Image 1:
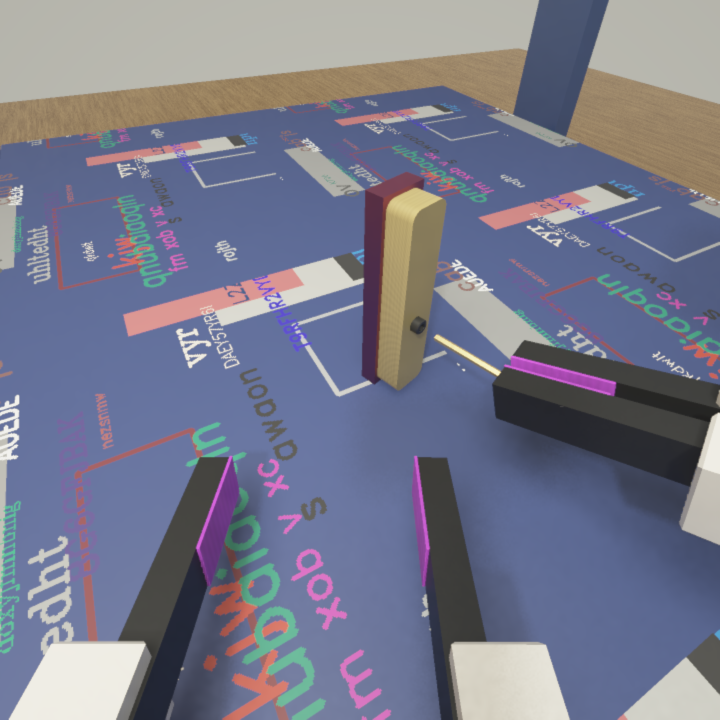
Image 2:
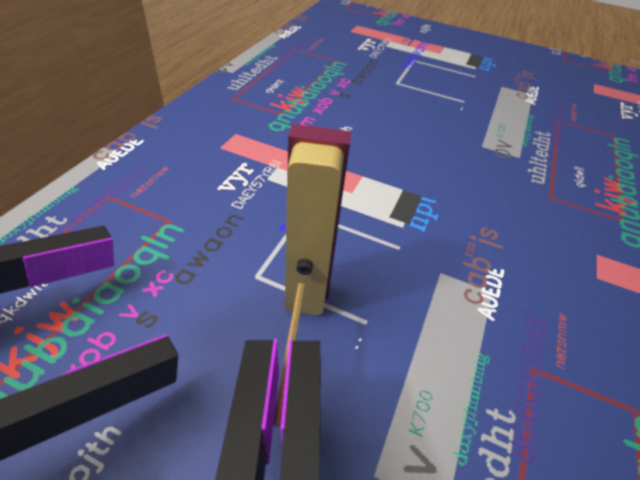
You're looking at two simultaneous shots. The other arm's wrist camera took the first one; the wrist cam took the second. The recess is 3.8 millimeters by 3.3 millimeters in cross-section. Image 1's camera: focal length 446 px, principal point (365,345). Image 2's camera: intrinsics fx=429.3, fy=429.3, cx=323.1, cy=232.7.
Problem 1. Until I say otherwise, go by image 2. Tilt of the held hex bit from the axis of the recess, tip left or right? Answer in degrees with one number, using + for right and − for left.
0

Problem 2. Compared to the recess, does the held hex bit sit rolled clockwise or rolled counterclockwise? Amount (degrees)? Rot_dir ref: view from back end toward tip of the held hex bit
Hard to tell from this view: probably between 7° clockwise and 33° counterclockwise. I'd look again from closer, or from another side.

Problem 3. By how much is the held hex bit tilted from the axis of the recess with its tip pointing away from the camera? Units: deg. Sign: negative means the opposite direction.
0

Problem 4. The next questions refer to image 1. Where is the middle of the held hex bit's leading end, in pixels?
(435,337)

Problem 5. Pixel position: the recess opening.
(422,327)

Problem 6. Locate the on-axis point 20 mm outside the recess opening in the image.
(461,350)

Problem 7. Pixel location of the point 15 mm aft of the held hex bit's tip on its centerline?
(465,354)

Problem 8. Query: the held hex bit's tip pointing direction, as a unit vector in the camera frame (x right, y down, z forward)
[-0.72, -0.48, 0.49]

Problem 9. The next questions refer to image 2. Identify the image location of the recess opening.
(304,270)

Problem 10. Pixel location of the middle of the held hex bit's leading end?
(301,284)

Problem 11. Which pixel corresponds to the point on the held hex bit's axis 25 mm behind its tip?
(292,337)

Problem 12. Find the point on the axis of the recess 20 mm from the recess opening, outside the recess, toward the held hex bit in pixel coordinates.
(297,309)

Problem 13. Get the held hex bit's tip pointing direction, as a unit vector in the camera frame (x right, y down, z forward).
[0.11, -0.71, 0.70]

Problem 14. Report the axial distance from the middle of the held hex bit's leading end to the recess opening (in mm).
7

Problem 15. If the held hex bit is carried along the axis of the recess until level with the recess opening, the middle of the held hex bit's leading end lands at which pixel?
(304,271)

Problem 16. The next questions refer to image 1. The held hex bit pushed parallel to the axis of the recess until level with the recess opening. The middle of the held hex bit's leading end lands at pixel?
(421,328)

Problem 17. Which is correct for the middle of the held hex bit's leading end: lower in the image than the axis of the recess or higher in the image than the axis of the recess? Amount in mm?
0 mm

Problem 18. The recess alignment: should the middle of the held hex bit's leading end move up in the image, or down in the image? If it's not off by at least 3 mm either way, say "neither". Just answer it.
neither
